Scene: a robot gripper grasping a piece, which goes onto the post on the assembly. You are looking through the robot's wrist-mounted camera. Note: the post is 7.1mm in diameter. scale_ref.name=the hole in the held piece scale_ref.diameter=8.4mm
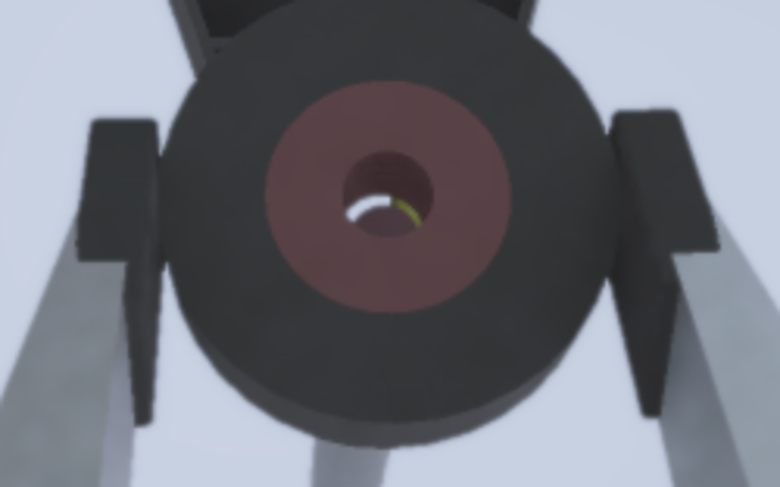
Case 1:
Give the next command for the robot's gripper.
It's lined up and straight, so push it straight on.
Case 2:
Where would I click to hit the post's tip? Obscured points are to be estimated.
[384, 238]
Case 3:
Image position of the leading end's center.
[382, 236]
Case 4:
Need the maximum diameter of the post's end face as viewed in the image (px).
71 px
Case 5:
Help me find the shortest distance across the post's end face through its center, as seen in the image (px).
67 px
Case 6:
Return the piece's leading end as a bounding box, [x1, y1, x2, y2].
[168, 39, 598, 449]
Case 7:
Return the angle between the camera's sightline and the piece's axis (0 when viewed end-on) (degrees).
18°
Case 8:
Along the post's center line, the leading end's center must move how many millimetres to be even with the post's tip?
2.0 mm
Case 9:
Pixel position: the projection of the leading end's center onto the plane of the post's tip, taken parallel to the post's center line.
[381, 242]
